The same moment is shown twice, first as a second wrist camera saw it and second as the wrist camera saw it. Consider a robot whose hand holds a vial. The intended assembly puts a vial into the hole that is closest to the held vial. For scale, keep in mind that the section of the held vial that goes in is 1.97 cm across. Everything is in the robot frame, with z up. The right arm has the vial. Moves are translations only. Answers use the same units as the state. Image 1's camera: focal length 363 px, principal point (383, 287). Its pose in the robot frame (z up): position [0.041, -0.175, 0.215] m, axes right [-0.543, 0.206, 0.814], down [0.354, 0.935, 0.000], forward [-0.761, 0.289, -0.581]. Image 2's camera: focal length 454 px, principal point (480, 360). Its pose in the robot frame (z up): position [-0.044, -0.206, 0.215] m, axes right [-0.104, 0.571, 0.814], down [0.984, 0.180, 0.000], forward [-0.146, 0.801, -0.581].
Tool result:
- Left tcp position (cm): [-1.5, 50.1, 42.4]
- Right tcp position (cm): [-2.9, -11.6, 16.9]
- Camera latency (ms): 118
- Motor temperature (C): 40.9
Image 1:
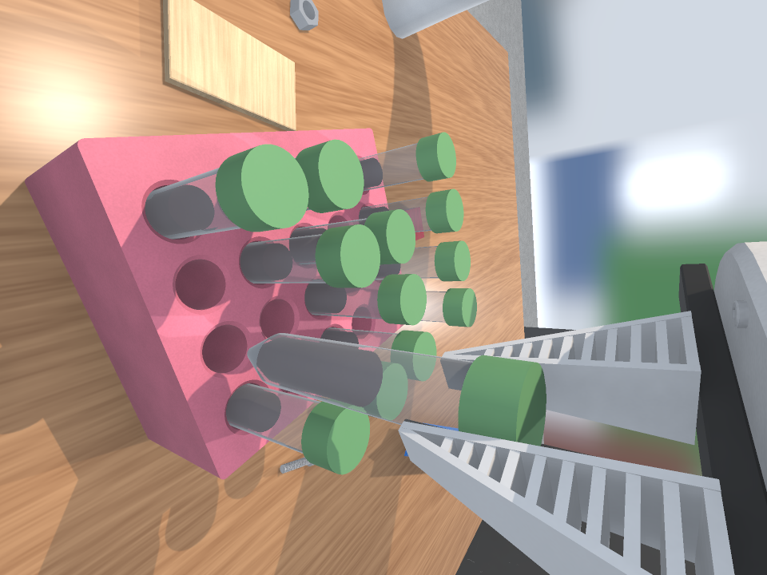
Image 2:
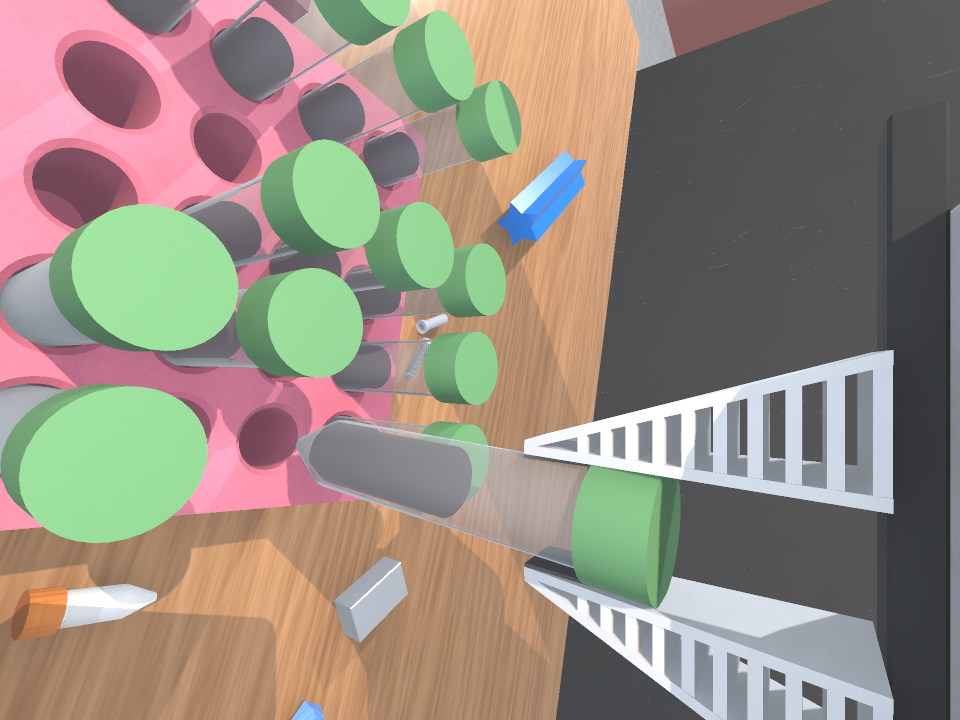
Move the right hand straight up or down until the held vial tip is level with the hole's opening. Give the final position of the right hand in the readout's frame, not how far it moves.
[-2.9, -11.6, 15.1]
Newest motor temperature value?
40.9 C
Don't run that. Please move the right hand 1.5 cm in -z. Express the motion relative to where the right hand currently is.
[0.0, 0.0, -1.5]
